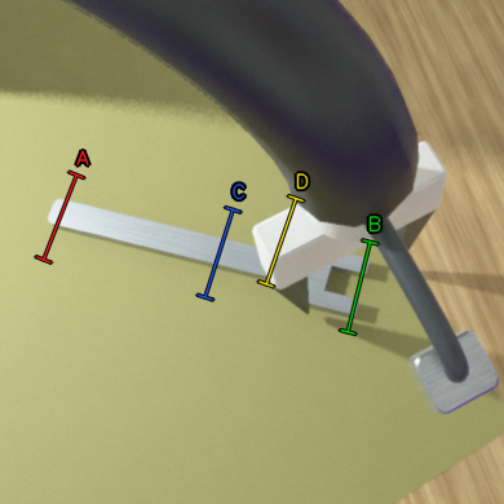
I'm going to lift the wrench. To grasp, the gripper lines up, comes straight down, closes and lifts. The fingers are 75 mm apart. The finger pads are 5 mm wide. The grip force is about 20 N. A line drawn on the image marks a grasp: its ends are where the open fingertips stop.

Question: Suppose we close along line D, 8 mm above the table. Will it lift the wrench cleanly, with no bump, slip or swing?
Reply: No
